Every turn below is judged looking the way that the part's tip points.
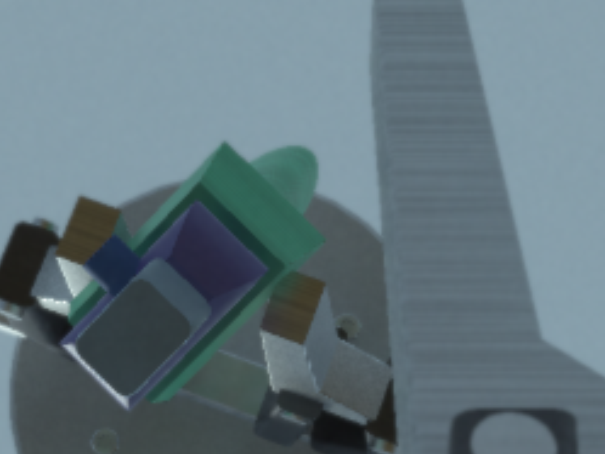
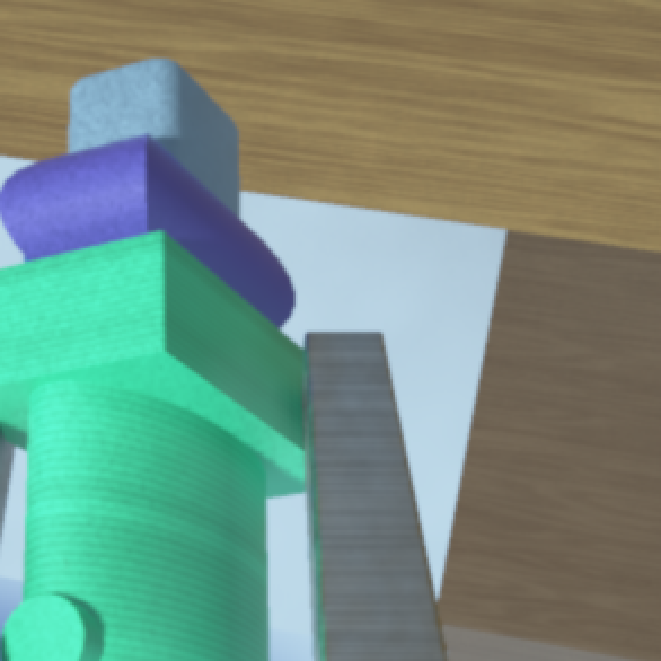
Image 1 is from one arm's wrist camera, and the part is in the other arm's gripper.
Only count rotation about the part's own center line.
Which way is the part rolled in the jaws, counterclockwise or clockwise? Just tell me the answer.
Counterclockwise

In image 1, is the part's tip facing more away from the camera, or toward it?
Toward
